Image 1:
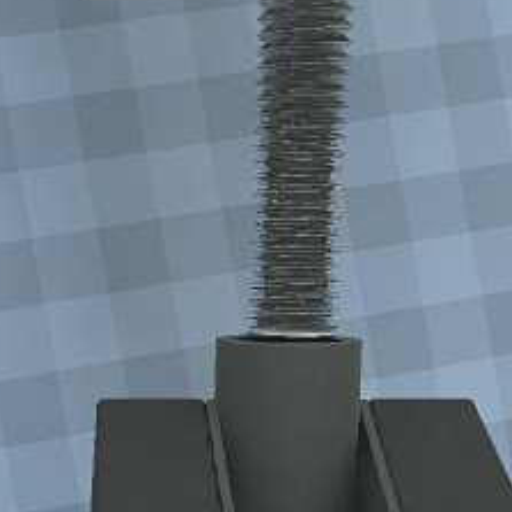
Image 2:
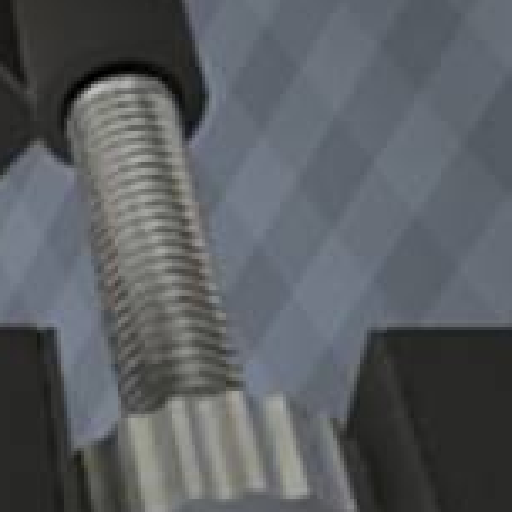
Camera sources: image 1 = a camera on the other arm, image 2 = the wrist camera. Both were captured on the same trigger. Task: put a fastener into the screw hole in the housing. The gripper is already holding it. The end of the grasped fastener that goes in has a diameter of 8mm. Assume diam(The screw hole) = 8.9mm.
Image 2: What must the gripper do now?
It's lined up and straight, so guide it straight in.
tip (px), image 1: (291, 334)
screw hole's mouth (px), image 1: (288, 339)
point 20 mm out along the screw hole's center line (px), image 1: (298, 97)
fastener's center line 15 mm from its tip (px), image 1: (299, 155)
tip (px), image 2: (121, 116)
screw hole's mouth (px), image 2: (121, 109)
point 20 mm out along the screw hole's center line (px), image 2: (166, 309)
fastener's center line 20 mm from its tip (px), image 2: (165, 317)
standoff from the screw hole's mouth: 0 mm
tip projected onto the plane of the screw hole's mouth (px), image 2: (120, 113)
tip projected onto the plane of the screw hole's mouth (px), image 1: (291, 339)
